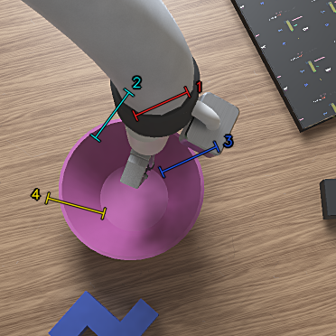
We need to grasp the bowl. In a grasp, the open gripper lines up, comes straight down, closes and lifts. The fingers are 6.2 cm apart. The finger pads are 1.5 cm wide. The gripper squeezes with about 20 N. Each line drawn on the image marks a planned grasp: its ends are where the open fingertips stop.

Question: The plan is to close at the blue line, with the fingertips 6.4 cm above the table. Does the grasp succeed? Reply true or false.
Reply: false
